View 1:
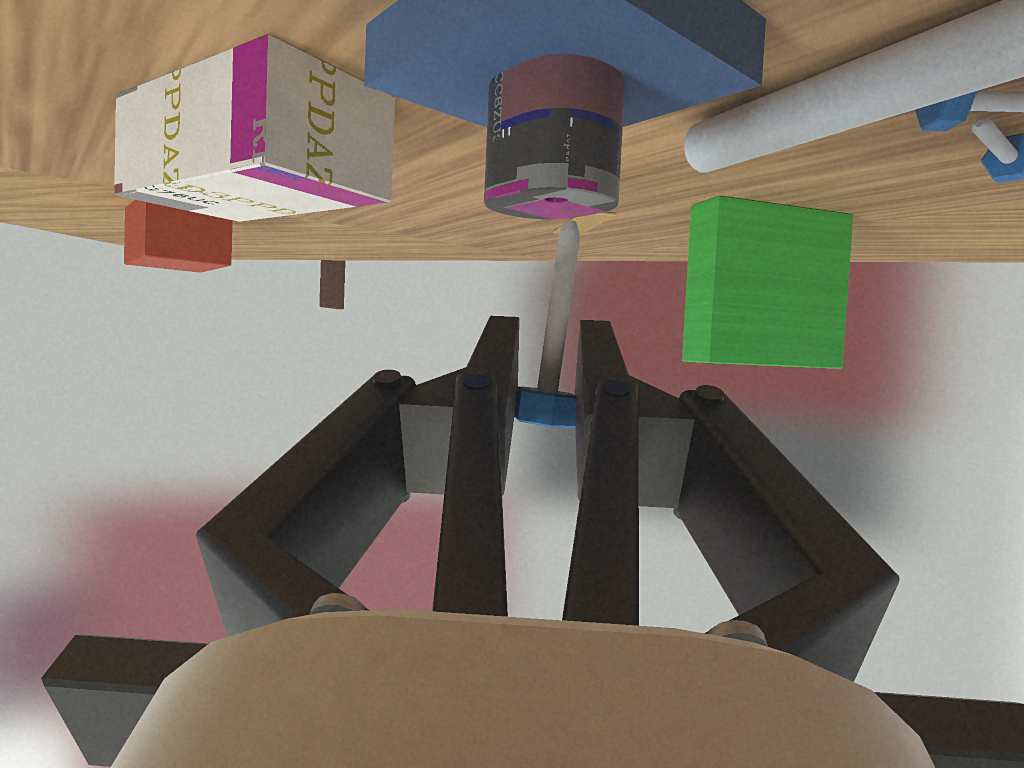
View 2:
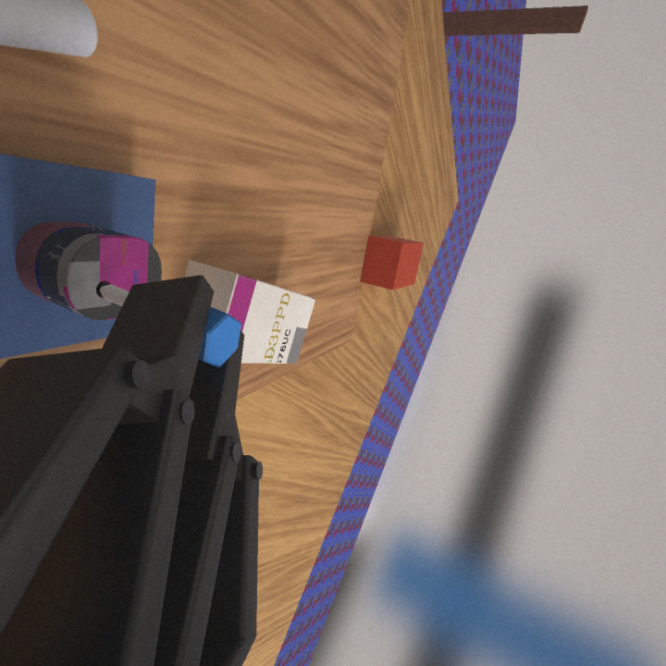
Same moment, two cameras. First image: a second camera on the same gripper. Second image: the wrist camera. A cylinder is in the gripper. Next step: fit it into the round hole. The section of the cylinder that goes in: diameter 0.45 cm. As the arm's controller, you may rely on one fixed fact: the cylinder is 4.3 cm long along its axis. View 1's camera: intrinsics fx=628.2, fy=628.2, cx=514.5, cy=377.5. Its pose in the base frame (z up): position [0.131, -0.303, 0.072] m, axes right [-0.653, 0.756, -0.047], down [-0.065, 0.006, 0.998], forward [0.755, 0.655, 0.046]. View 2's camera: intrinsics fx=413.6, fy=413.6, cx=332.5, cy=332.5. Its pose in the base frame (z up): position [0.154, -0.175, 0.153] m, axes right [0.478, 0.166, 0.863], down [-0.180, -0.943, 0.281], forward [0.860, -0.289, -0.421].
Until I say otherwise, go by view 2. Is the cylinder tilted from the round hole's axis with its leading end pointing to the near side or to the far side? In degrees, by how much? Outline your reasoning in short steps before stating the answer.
Leading end at [103, 289]
30 mm back along its center line: [183, 324]
If it were straight, that would be at [178, 317]
The difference has a component of 7.6 px to the far side
At about 2.94 px/mm, that's 7.6 / 2.94 = 2.6 mm
Its rear end leans asin(2.6 / 30) = 5° that way, so its leading end points to the near side
Answer: 5° to the near side

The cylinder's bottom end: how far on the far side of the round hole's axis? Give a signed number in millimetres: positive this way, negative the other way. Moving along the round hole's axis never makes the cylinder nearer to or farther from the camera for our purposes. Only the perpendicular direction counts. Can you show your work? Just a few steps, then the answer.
View 2: leading end at [103, 289], round hole at [104, 289]
View 1: leading end at [571, 221], round hole at [556, 200]
Let g be the gap along the axis, d the offset away from view 2's camera, and s the offset downward in view 2
s ≈ 0.2 mm
In view 2 it looks -0.4 mm out along the axis: 0.59 g + 0.81 d = -0.4
In view 1 it looks 4.2 mm out along the axis: 0.97 g + 0.08 d - 0.21 s = 4.2
Solving: g = 4.7 mm, d = -3.9 mm
Answer: -3.9

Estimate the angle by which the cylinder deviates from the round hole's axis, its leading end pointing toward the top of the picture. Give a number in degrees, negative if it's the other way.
2
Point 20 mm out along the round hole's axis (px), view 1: [551, 294]
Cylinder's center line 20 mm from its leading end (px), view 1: [558, 315]
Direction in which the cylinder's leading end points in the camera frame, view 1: [0.14, -0.99, -0.05]
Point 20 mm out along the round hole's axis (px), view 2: [150, 306]
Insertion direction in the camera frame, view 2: [-0.86, -0.28, 0.42]
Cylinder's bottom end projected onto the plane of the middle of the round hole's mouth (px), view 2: [92, 285]
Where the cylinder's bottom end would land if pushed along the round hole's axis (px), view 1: [572, 199]

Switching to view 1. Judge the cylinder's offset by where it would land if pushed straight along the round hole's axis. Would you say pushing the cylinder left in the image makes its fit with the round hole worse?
No

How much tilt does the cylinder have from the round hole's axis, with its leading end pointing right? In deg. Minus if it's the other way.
5

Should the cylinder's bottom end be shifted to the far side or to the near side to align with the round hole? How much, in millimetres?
1.6 mm to the far side

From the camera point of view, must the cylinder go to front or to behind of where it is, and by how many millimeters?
To behind, 1.6 mm
